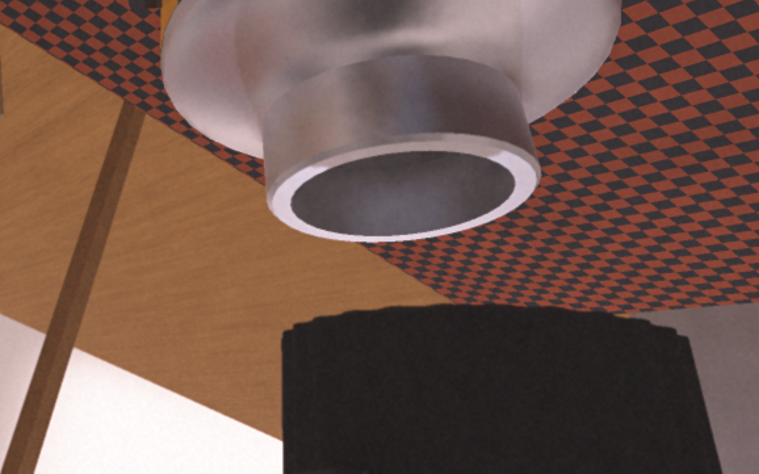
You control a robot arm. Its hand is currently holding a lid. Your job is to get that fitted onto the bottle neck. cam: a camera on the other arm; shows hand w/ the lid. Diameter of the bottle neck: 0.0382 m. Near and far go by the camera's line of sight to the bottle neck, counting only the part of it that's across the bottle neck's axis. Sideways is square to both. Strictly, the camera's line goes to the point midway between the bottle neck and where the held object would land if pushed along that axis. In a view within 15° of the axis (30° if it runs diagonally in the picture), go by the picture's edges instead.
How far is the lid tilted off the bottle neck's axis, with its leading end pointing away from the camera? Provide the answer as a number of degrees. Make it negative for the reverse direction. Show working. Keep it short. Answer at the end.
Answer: Leading end at [468, 346]
10 mm back along its center line: [479, 439]
If it were straight, that would be at [487, 439]
The difference has a component of 0.4 px away from the camera
At about 1.14 px/mm, that's 0.4 / 1.14 = 0.4 mm
Its tail end leans asin(0.4 / 10) = 2° that way, so its leading end points toward the camera
Answer: -2
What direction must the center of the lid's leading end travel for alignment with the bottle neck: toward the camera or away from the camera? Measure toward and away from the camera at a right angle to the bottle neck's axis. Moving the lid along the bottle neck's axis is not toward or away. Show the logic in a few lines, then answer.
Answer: Leading end at [468, 346], bottle neck at [399, 198]
Gap along the axis ≈ 23.5 mm
Pushed straight on, it lands at [431, 164]
Its miss has a component of 29.3 px toward the camera
Scale that way ≈ 2.84 px/mm
Offset = 29.3 / 2.84 = 10.3 mm
Answer: away
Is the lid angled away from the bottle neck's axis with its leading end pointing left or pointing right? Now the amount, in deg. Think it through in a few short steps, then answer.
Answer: Leading end at [468, 346]
10 mm back along its center line: [479, 439]
If it were straight, that would be at [487, 439]
The difference has a component of 7.6 px left
At about 9.69 px/mm, that's 7.6 / 9.69 = 0.8 mm
Its tail end leans asin(0.8 / 10) = 5° that way, so its leading end points right
Answer: right, 5 deg
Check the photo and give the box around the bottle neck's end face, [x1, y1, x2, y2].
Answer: [272, 141, 536, 241]
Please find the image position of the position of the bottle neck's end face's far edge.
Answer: [408, 240]
